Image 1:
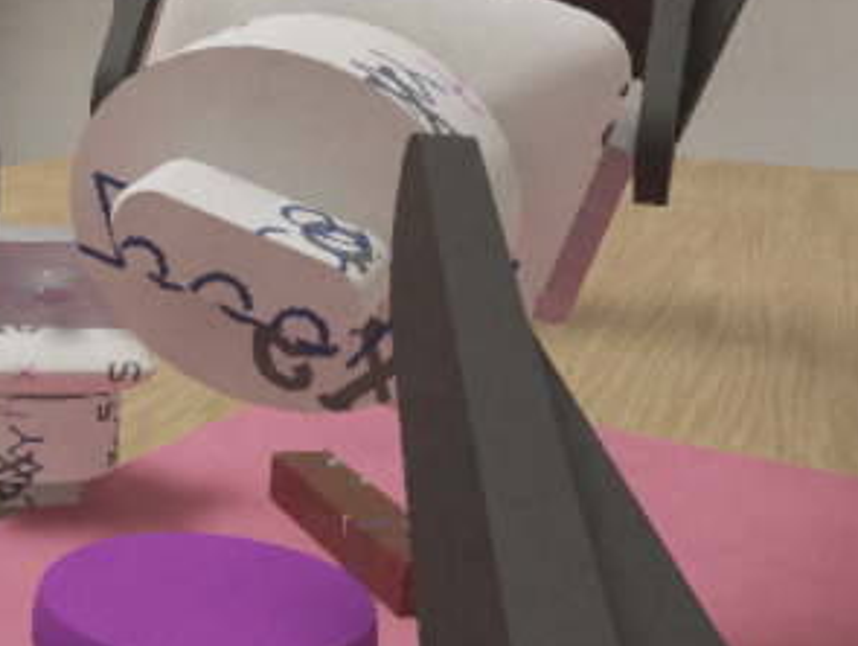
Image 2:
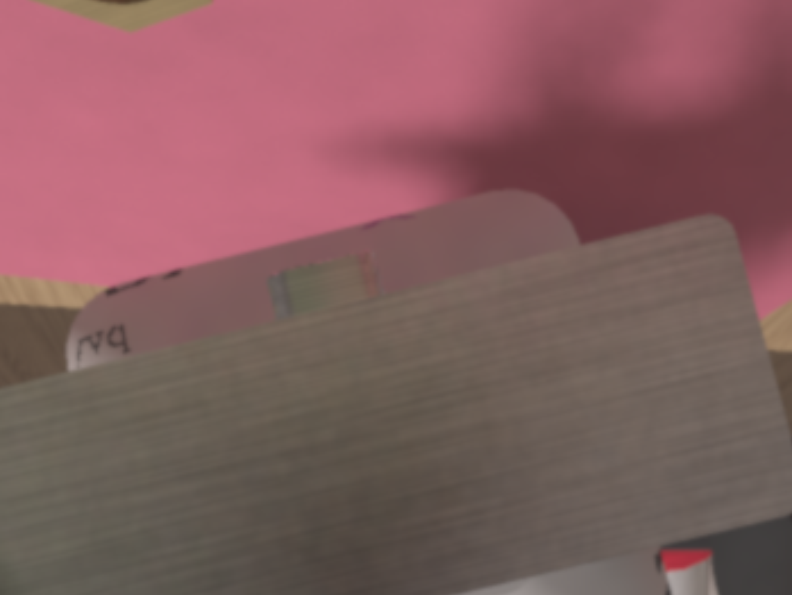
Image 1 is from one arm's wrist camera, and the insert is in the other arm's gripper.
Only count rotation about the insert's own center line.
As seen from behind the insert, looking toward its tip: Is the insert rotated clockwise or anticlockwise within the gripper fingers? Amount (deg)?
17° anticlockwise
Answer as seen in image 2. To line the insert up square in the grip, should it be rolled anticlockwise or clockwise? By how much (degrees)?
17° clockwise
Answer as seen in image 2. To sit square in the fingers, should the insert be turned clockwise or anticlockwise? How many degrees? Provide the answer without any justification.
17° clockwise
